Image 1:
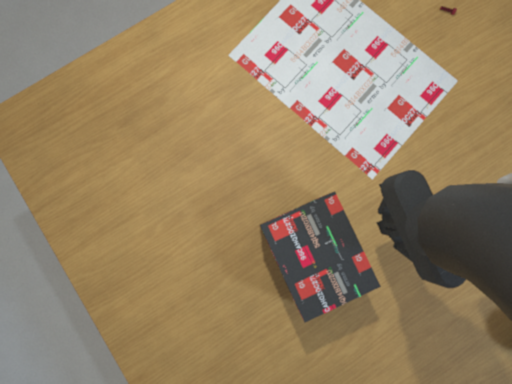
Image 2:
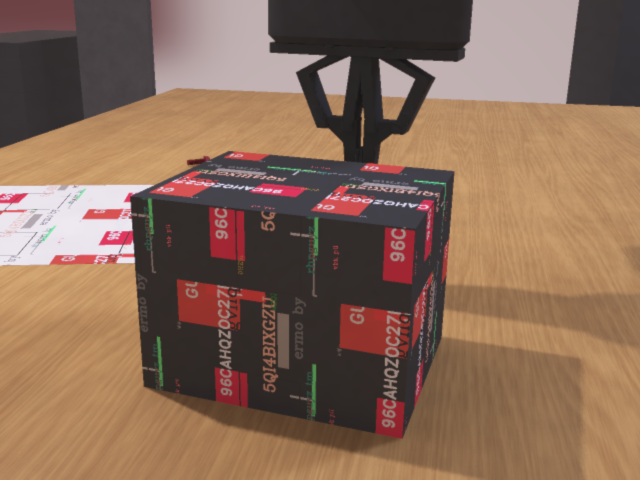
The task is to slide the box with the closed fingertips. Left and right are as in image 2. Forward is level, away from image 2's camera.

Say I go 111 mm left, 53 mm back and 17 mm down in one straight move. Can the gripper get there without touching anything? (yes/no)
no
